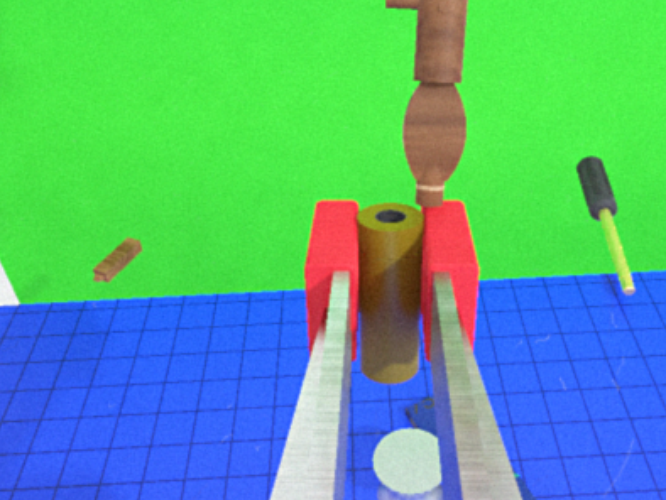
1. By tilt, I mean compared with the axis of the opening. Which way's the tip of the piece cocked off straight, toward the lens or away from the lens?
Toward
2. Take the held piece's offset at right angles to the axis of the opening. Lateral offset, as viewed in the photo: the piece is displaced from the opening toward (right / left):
Right
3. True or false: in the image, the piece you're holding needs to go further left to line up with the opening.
True
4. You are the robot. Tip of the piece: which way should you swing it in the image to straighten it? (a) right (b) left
a
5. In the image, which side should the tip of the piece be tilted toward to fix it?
Right
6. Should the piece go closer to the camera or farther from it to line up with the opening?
Closer
